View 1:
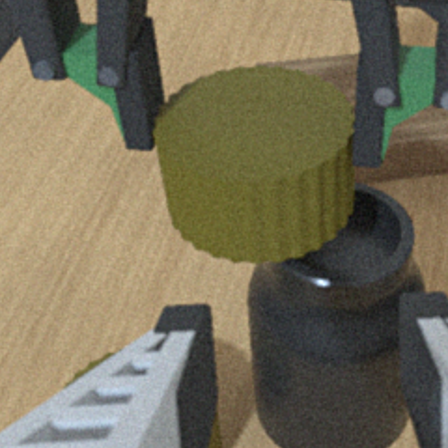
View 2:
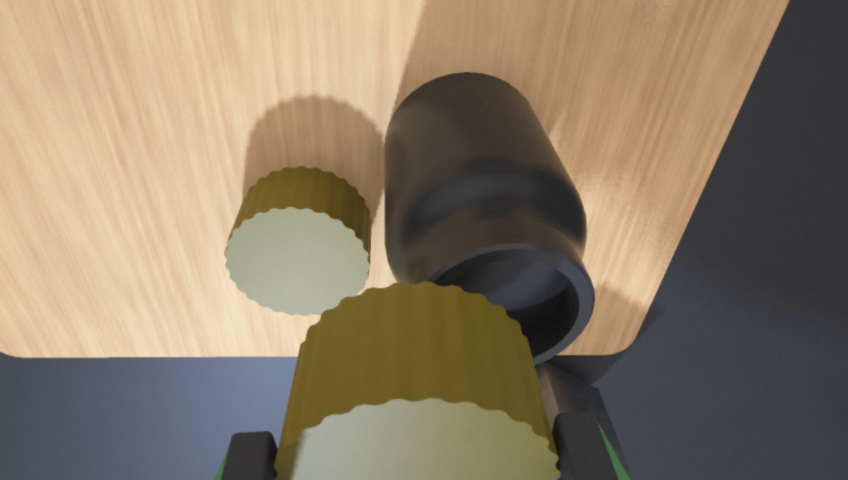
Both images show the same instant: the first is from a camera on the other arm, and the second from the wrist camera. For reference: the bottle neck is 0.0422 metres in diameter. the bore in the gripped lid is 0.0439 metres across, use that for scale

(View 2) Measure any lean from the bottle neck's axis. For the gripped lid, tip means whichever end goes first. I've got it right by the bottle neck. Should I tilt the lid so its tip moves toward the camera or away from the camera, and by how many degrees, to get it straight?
Tip toward the camera, 2°
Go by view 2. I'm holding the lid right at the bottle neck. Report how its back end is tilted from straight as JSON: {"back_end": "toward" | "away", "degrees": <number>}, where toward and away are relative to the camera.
{"back_end": "toward", "degrees": 2}
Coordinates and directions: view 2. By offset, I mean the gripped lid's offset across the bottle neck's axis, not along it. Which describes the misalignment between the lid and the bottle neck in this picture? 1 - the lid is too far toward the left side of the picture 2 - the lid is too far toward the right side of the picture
1
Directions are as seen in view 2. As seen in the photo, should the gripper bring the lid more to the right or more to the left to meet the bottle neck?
It should bring it more to the right.
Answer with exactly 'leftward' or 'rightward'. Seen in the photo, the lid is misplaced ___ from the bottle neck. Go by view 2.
leftward
